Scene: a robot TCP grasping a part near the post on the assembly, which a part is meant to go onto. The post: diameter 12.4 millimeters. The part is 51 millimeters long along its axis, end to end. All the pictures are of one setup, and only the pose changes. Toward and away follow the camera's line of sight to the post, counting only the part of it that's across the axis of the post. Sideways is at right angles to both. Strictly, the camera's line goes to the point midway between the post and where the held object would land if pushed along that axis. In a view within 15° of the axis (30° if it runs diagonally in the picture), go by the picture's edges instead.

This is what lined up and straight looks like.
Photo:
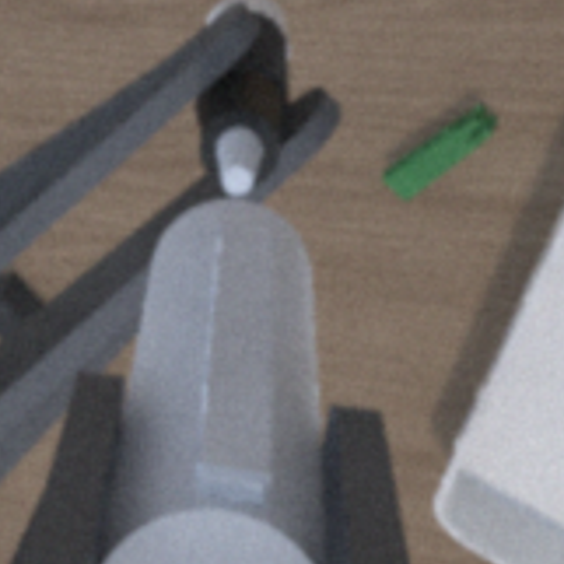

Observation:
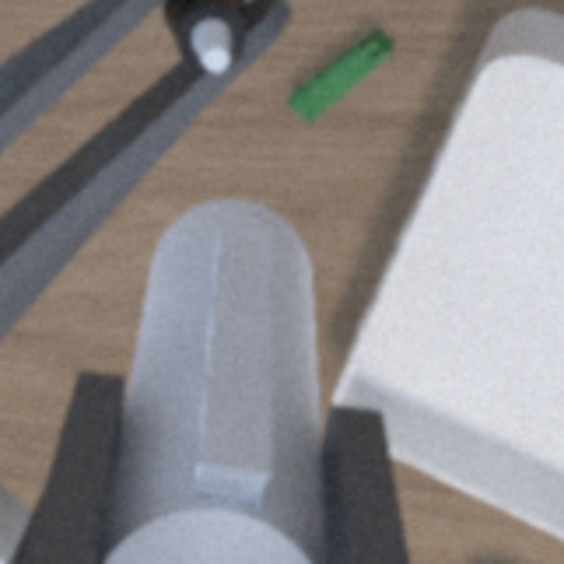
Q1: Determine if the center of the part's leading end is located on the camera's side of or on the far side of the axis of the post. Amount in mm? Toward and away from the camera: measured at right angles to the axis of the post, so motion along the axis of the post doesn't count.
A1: 5.7 mm to the far side

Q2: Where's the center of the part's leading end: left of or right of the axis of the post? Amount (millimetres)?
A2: 3.5 mm left

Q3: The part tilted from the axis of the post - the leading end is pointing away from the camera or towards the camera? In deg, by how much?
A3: 1.8 degrees away

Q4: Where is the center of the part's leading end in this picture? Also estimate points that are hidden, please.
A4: (231,275)

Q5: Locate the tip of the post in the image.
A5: (216,60)

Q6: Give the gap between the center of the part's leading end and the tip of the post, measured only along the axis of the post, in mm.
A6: 51.1

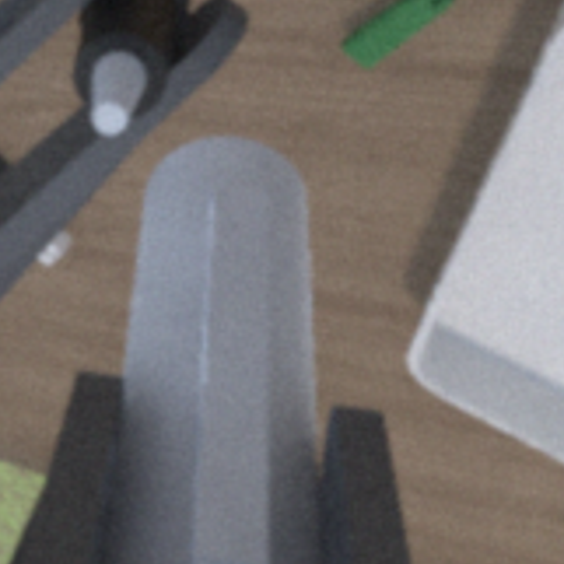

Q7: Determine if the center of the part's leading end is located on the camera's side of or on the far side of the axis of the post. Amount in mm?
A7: 6.4 mm to the far side

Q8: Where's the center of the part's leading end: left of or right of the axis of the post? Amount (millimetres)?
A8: 14.0 mm right

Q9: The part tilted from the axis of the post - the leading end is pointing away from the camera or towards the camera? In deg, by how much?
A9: 9.5 degrees towards

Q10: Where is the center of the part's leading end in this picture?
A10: (226,200)

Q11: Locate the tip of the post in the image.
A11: (109,119)

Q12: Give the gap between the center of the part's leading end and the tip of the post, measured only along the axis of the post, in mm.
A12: 2.4

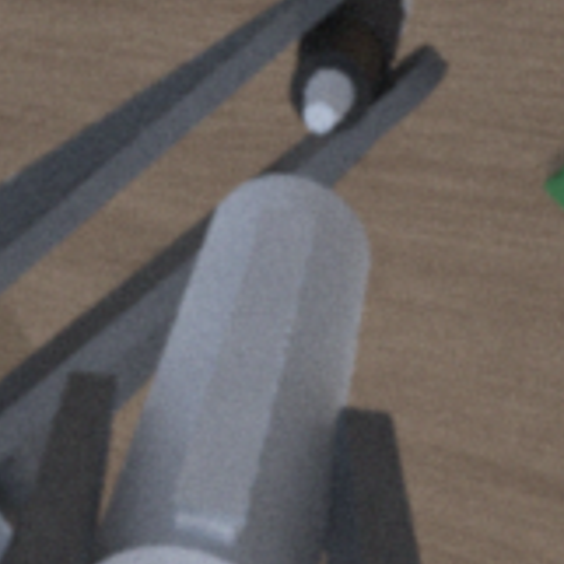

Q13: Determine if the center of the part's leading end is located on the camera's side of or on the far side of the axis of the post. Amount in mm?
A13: 6.4 mm to the far side

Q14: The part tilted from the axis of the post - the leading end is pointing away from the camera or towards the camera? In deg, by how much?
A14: 8.1 degrees towards

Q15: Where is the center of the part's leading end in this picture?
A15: (289,247)

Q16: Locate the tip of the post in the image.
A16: (319,117)

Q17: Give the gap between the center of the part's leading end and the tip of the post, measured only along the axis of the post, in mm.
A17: 22.2

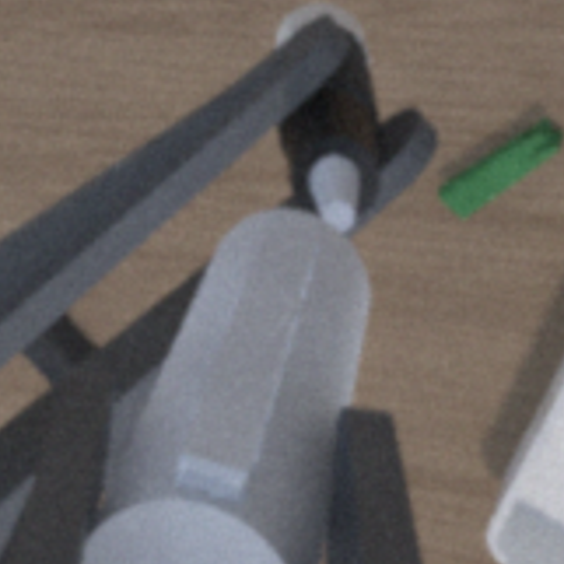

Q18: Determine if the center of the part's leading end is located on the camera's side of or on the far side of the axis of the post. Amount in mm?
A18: 3.9 mm to the far side

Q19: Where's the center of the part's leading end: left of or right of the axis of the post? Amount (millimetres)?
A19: 6.1 mm left

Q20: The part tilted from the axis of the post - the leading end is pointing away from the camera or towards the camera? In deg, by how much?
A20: 2.1 degrees away

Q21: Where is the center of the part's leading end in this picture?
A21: (289,286)

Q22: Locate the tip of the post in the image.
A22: (338,216)

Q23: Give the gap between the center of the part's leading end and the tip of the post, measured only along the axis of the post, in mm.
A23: 7.8
